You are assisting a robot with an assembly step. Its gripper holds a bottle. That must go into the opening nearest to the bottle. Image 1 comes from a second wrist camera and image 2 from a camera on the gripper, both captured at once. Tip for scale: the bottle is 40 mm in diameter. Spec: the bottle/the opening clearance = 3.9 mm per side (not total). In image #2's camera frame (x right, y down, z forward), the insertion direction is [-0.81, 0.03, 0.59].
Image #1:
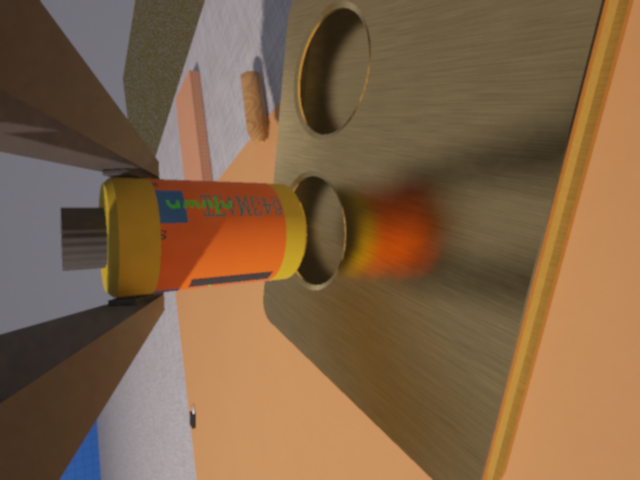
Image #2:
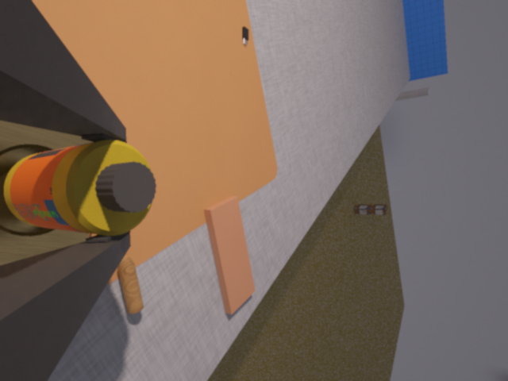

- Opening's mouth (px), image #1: [309, 230]
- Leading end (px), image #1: [283, 231]
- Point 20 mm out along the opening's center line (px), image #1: [268, 232]
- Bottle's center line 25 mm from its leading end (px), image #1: [228, 233]
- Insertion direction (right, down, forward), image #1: [0.84, -0.03, 0.54]
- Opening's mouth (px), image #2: [34, 189]
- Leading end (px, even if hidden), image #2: [46, 189]
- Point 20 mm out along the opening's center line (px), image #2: [50, 189]
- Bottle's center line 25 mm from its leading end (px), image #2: [68, 189]
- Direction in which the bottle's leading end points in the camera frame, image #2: [-0.81, 0.03, 0.59]
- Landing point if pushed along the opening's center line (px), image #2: [37, 190]
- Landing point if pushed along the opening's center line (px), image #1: [307, 230]
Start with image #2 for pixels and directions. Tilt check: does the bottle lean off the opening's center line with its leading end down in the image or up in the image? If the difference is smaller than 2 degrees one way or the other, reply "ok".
ok
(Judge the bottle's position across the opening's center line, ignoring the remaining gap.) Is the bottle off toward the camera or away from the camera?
away from the camera
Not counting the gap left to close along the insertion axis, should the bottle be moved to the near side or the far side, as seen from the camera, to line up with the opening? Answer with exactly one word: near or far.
near
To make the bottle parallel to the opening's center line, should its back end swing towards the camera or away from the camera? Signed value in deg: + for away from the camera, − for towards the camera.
0
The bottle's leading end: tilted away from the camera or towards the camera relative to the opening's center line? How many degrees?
0 degrees
